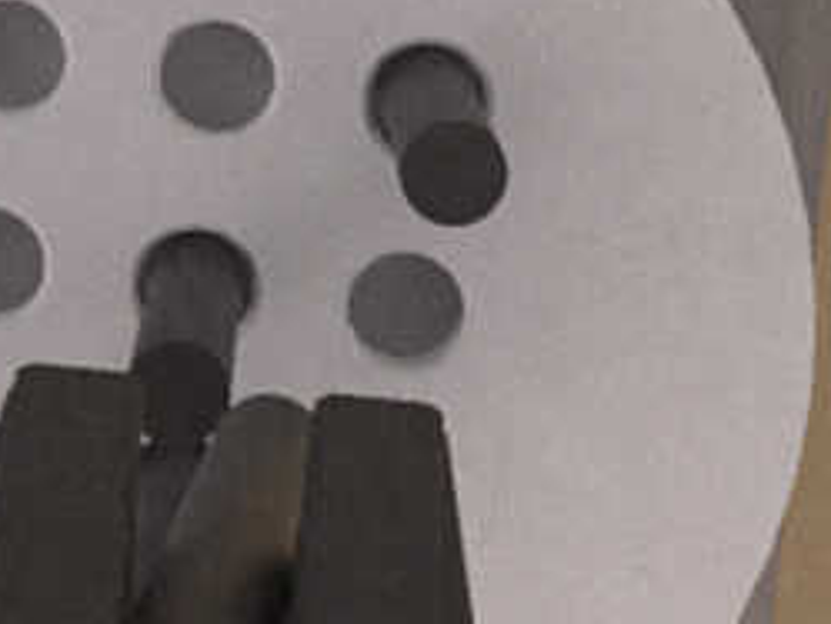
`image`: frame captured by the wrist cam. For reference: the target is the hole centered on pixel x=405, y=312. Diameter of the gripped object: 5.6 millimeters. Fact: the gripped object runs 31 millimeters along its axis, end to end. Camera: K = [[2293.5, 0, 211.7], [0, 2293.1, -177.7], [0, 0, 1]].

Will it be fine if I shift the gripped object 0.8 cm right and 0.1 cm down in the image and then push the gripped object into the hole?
Not yet. Tilt the gripped object's back end 6 degrees right, pivoting on its tip. Then make that move, and push it straight in.
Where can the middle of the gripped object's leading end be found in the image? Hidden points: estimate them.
[269, 451]
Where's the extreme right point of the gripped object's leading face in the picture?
[327, 453]
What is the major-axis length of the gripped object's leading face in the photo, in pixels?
118 px
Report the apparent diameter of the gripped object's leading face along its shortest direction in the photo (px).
112 px
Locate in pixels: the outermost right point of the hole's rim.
[464, 312]
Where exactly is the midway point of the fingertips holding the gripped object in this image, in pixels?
[214, 544]
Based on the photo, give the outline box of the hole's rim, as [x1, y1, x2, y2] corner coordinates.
[346, 253, 464, 370]
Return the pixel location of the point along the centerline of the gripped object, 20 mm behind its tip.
[215, 605]
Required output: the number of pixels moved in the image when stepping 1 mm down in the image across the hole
16.3
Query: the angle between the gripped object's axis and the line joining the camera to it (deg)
18 degrees
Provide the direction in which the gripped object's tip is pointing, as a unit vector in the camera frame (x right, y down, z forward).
[0.13, -0.03, 0.99]
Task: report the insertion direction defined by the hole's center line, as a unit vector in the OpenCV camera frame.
[0.03, -0.04, 1.00]
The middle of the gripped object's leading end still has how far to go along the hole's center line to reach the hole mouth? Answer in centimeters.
Can't tell exactly when looking along the axis: about 1.9 to 3.5 cm. A look from the side would help.
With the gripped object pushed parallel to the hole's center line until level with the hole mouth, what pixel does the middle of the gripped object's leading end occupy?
[274, 293]
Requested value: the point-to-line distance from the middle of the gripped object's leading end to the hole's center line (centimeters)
0.8 cm
